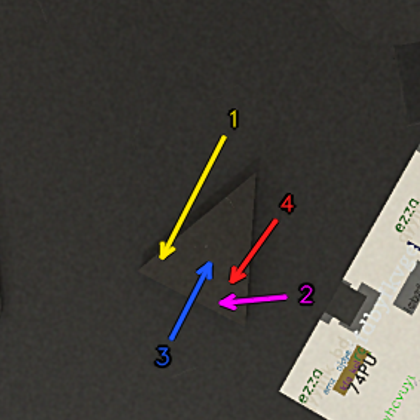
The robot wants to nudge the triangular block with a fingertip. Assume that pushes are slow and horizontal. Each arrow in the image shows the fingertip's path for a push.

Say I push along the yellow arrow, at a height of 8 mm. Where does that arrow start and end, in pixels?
From [223, 137] to [162, 256]

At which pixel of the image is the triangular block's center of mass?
[212, 256]

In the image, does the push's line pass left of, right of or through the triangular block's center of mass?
Left of it

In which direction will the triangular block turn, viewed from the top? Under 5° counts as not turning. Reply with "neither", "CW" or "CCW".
CCW
